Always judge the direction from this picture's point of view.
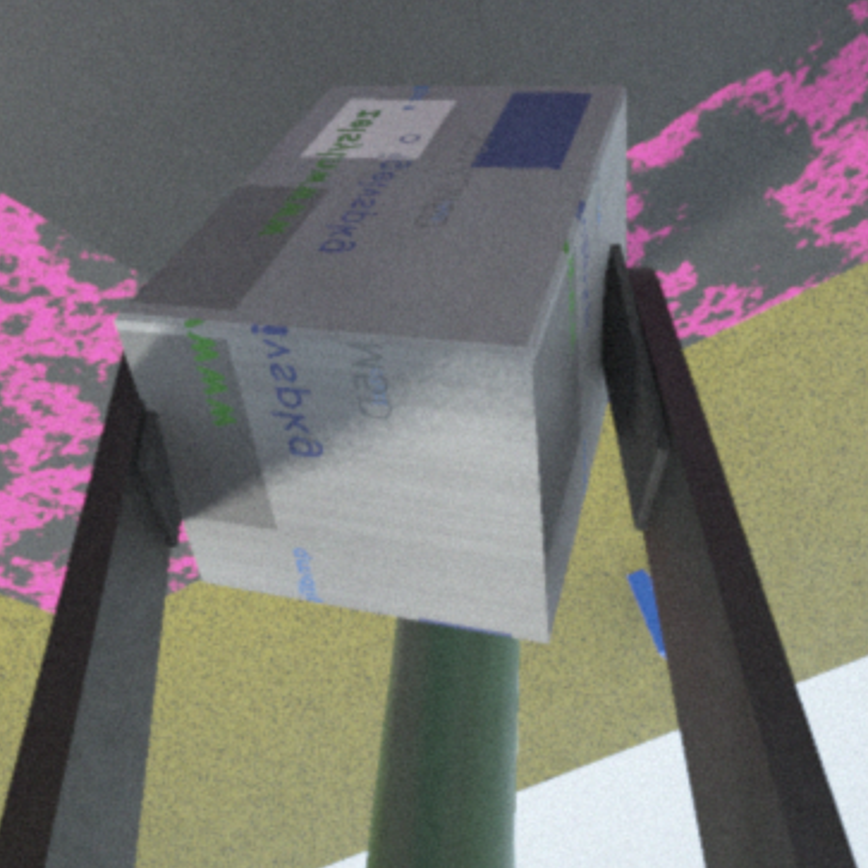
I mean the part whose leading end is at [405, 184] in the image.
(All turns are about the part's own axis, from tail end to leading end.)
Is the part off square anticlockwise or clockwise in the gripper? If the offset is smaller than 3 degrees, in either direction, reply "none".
clockwise
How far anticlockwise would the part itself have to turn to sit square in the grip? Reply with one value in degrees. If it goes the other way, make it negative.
19
